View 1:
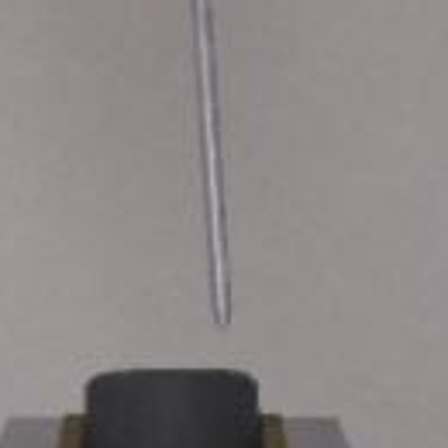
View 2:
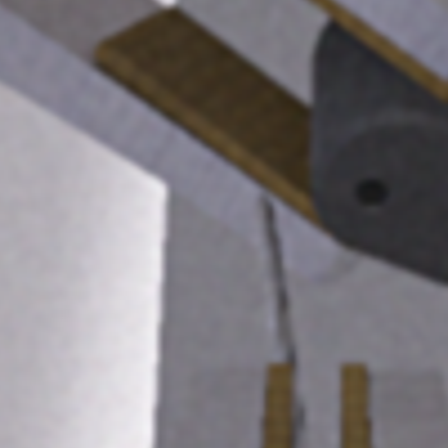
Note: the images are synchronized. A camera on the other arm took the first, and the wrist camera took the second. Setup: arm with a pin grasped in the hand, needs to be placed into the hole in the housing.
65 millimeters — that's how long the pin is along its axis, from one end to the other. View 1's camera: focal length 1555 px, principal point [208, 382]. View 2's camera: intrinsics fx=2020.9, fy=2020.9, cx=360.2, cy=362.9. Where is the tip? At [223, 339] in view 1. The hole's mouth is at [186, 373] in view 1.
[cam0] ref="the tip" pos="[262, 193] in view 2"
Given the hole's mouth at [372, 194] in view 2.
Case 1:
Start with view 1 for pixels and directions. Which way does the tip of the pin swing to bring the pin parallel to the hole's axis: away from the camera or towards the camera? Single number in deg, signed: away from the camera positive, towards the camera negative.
5
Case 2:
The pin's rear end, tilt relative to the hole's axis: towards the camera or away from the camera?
Away
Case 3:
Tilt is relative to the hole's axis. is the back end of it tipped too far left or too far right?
left
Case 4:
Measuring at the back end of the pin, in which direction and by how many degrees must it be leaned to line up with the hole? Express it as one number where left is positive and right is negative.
-3°
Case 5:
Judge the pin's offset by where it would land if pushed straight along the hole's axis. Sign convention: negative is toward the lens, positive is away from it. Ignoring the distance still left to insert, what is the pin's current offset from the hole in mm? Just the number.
-10
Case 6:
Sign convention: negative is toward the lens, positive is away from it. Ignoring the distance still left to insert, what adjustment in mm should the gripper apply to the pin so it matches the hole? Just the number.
10
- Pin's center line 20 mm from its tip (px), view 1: [209, 132]
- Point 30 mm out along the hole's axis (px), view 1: [182, 75]
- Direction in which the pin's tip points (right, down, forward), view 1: [0.06, 0.98, -0.19]
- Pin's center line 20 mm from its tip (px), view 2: [280, 321]
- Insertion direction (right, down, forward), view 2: [-0.01, -0.62, 0.78]
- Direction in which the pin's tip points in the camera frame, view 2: [-0.11, -0.62, 0.78]
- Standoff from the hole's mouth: 2 mm
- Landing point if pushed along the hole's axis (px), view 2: [262, 181]
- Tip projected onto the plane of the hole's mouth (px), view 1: [223, 361]
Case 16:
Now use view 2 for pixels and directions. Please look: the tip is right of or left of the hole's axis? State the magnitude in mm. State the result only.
10 mm left
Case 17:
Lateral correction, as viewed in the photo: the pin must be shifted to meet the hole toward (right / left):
Right
